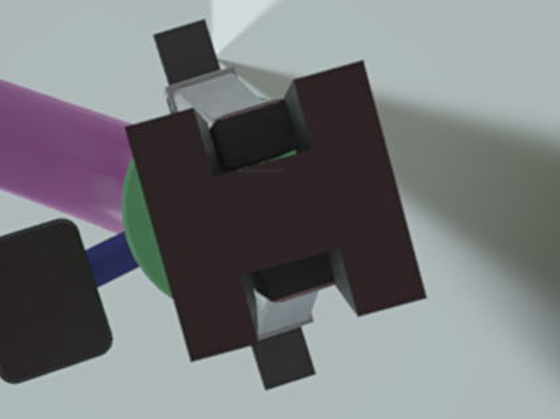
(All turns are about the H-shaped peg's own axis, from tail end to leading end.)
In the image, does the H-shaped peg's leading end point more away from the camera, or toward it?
Toward
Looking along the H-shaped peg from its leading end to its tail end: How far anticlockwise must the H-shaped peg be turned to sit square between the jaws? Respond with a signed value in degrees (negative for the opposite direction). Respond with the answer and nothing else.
2.0
